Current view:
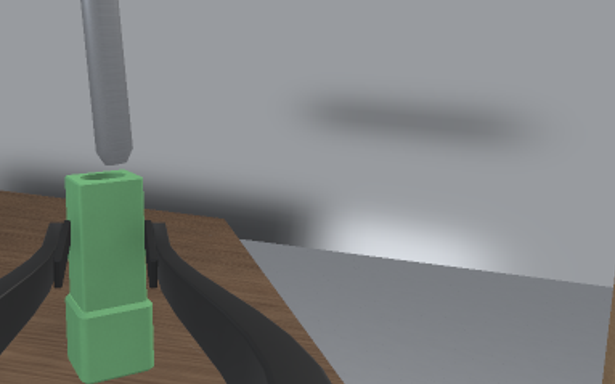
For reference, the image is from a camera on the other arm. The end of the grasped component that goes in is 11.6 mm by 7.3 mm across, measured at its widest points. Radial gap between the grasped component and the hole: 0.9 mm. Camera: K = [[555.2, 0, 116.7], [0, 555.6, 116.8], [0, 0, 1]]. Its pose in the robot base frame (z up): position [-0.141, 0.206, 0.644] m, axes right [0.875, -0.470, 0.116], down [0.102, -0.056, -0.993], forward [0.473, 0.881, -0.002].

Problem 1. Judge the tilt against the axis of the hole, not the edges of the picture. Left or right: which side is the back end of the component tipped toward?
Left

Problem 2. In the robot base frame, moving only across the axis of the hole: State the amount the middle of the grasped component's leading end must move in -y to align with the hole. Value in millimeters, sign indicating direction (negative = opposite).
1.5

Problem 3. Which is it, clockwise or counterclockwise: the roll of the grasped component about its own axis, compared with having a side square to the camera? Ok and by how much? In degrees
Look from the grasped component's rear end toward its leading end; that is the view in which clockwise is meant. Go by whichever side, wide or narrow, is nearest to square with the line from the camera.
Counterclockwise, 32.3°

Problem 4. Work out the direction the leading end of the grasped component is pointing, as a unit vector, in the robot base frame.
[0.21, -0.05, -0.98]

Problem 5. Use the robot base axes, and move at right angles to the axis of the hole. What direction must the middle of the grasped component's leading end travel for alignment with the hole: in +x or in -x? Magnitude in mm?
-x, 5.0 mm

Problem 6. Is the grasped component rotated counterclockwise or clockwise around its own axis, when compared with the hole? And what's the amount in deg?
Counterclockwise, 13.0°

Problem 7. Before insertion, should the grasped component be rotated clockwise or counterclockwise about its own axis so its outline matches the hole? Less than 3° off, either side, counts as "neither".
Clockwise

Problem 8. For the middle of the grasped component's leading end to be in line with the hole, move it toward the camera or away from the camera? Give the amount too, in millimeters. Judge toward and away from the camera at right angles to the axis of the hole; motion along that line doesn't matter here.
Unclear from this view: somewhere between 7.0 mm toward and 4.0 mm away. A closer look or another angle would help.

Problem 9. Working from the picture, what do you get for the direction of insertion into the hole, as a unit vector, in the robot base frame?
[0.17, 0.00, -0.99]
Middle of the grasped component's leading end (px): (115, 163)
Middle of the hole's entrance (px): (103, 176)
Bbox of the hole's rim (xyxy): [80, 172, 125, 180]
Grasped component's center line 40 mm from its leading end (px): (102, 27)
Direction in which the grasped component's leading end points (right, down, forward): [0.10, 0.99, 0.06]
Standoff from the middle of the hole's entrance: 2.9 mm
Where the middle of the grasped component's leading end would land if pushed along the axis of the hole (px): (116, 173)
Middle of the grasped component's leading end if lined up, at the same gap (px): (102, 166)
